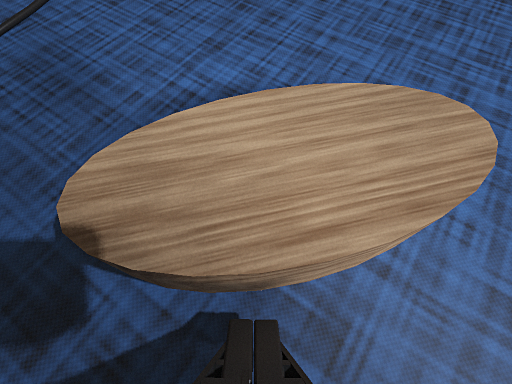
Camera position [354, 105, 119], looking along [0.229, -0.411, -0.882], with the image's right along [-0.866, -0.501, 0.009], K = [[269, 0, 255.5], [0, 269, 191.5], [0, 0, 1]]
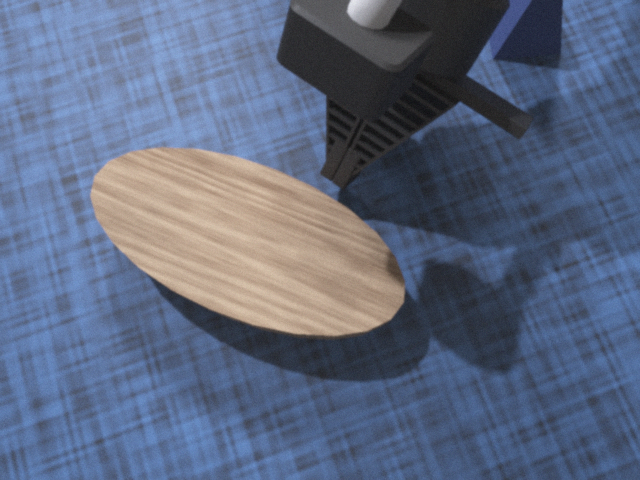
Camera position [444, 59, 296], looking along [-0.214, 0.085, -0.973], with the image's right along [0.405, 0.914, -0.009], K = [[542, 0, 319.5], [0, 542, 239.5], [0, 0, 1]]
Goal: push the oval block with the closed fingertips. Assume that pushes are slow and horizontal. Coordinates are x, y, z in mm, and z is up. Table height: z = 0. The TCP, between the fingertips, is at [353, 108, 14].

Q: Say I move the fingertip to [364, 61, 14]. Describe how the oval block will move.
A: It slides along with almost no turn.

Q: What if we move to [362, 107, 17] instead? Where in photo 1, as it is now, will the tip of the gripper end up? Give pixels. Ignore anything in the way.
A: [231, 326]

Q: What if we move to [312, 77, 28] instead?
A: [421, 322]

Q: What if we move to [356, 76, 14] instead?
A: [287, 259]

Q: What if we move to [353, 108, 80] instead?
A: [253, 361]

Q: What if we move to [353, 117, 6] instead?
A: [240, 370]
